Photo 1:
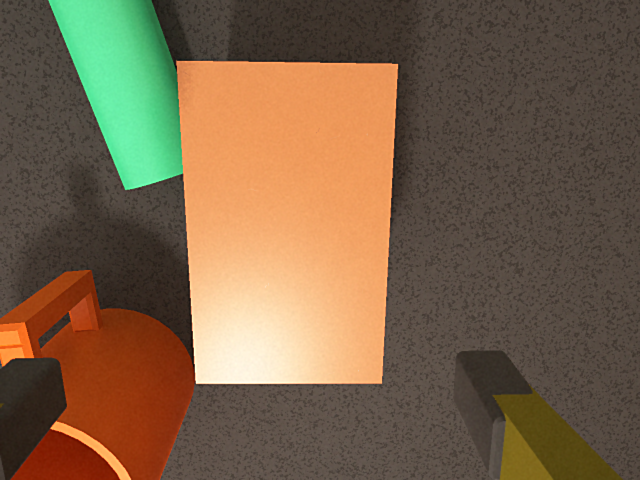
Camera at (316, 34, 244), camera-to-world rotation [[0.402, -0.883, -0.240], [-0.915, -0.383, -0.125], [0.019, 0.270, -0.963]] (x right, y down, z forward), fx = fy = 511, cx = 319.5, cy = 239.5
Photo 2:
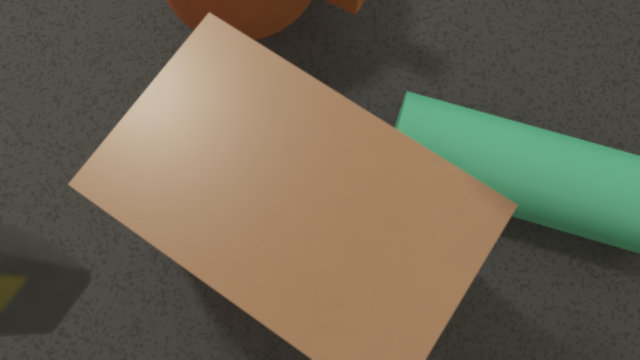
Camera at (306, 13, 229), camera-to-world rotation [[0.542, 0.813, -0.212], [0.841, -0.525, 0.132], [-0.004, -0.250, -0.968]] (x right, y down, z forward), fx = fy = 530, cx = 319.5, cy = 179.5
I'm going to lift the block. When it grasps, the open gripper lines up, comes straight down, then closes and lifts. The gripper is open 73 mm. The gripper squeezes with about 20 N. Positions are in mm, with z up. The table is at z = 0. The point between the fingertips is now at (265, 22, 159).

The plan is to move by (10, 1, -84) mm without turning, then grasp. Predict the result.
It's held firmly, and lifts cleanly.

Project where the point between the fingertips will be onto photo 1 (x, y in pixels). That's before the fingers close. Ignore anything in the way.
(291, 224)

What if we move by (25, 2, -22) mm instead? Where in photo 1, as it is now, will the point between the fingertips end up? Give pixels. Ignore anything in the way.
(304, 228)

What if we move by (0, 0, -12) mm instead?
(265, 349)

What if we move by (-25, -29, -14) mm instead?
(343, 479)
